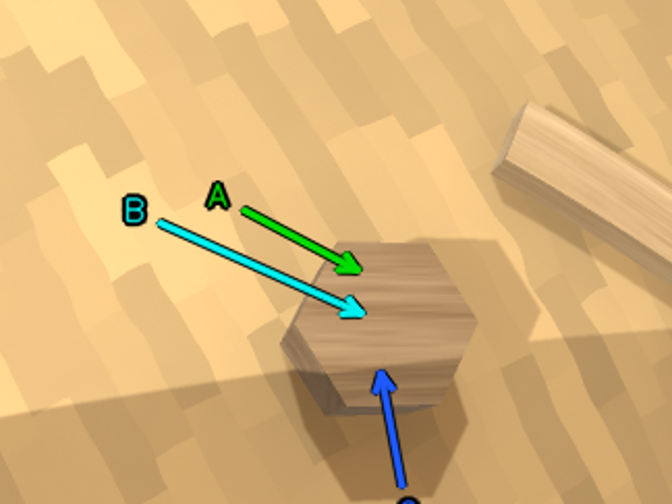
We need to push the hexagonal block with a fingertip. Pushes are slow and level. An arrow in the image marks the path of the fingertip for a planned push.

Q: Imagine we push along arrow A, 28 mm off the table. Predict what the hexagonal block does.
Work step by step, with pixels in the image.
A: The push goes from (244, 210) to (357, 270).
In the image, it goes mostly right.
The center of mass is at (375, 333). Projected to the push's height, it's at (385, 325).
The push's line passes above the center of mass.
Pushing right, above the center of mass, turns it clockwise.
Answer: It slides, and turns clockwise by about 10° (seen from above).
